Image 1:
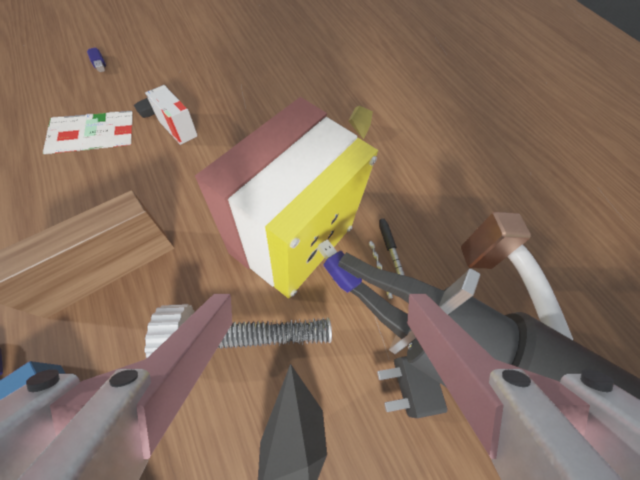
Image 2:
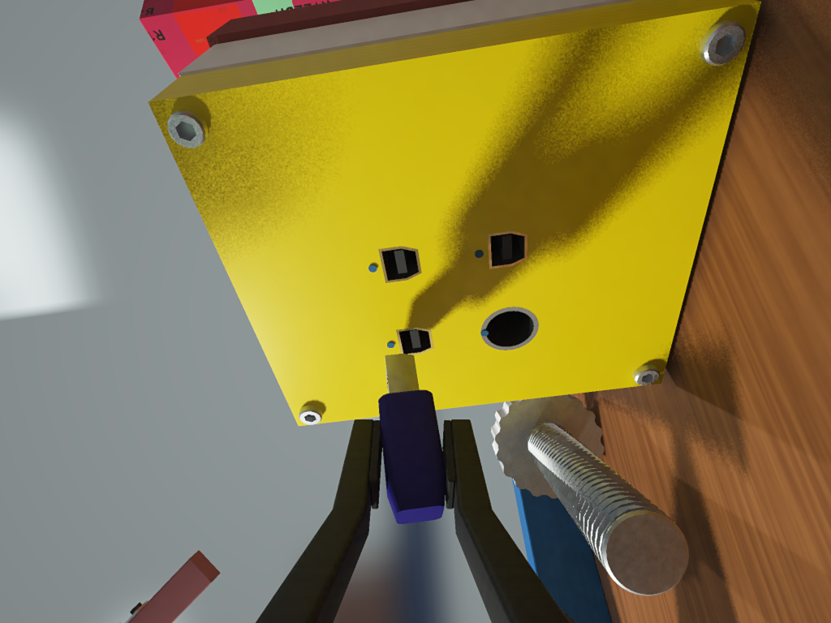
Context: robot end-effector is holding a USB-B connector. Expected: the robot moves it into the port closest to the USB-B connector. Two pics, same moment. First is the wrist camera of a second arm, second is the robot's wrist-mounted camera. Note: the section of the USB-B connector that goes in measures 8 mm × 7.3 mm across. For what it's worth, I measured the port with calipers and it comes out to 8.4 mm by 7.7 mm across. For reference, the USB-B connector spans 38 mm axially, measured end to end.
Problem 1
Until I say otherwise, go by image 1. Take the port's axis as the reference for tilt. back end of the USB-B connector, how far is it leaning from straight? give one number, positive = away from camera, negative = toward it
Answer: -2.7°
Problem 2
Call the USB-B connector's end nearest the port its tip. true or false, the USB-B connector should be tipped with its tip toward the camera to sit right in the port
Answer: true
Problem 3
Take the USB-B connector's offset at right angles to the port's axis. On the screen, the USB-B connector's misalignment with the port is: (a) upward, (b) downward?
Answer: (a) upward
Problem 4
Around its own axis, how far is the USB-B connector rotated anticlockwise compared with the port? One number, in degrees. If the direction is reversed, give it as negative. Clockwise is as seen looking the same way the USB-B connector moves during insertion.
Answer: -8.2
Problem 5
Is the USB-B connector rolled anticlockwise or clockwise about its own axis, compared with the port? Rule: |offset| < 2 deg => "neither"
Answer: clockwise
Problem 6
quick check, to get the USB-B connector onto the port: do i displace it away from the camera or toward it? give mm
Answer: away from the camera, 4 mm
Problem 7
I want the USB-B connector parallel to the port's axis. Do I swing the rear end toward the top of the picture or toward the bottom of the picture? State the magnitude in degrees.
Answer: up, 14.9 deg
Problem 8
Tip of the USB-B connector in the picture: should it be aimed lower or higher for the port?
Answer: lower
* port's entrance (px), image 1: (314,241)
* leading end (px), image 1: (321,244)
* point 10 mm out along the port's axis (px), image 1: (325,249)
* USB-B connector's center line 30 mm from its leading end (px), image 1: (347,277)
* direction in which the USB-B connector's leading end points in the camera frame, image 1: [-0.60, -0.76, 0.26]
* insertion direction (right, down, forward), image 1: [-0.78, -0.58, 0.22]
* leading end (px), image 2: (399,361)
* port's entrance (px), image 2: (415,341)
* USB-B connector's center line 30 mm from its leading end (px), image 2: (415,478)
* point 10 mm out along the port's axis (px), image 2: (417,368)
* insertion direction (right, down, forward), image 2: [-0.03, -0.63, 0.77]
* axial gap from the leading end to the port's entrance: 7 mm
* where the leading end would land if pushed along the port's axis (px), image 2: (399,344)
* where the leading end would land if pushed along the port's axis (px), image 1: (314,239)
